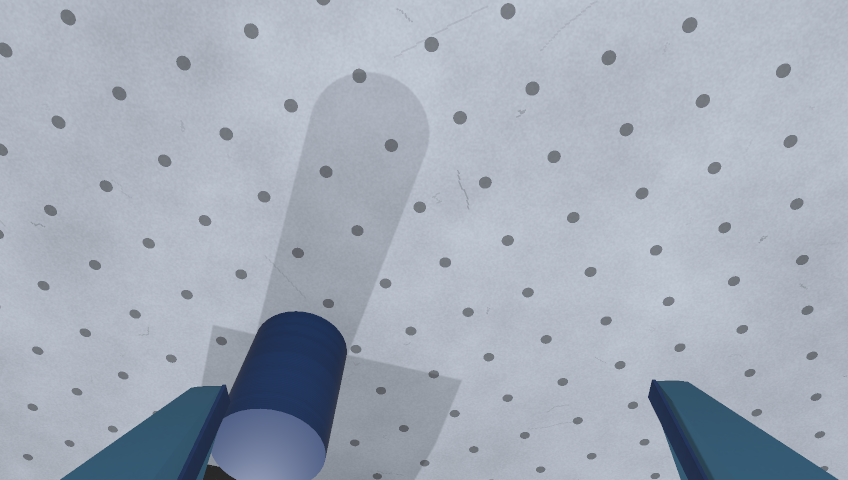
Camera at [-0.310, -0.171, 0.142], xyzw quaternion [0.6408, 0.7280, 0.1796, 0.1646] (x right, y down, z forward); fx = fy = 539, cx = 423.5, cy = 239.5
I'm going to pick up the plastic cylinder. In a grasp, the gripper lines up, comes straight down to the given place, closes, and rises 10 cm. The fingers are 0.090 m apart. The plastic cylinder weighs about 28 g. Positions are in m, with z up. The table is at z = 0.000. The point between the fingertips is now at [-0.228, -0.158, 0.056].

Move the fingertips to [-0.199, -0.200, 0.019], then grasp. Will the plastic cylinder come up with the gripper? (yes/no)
yes
